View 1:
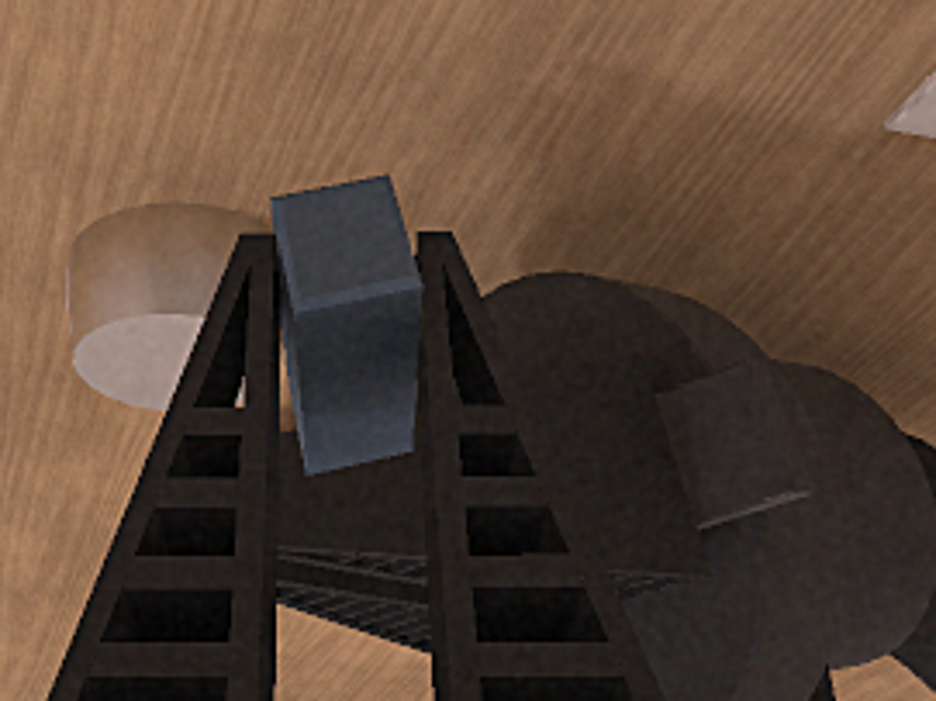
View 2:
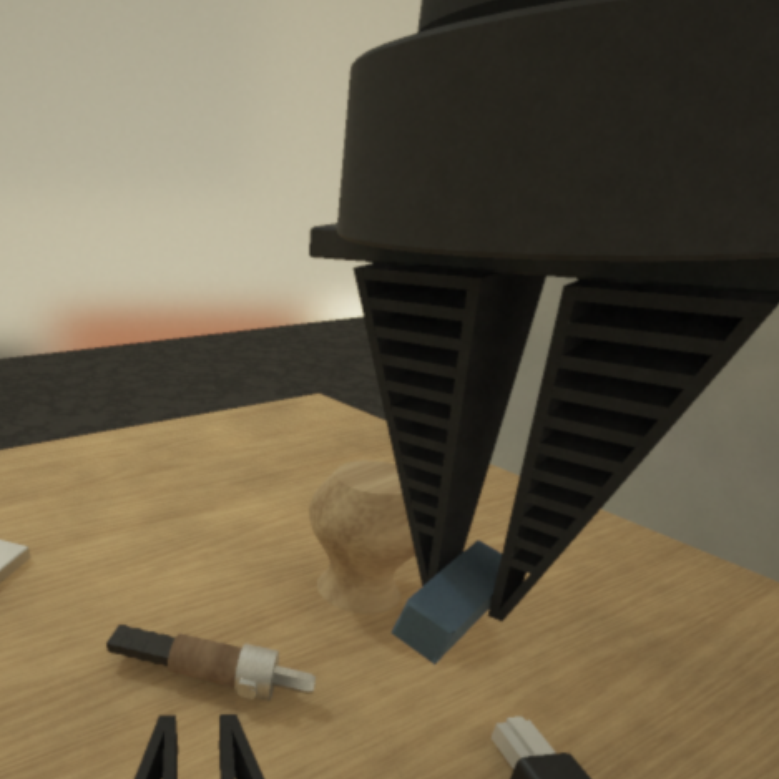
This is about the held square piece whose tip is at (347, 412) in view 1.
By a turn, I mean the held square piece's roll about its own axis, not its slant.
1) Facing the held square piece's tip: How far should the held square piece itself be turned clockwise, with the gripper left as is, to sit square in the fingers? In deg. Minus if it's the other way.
-12
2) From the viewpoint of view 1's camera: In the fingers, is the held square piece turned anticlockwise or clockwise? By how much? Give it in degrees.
Anticlockwise, 12°
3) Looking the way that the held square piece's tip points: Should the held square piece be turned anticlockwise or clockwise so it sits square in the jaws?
Clockwise
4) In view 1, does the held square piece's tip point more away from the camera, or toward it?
Away
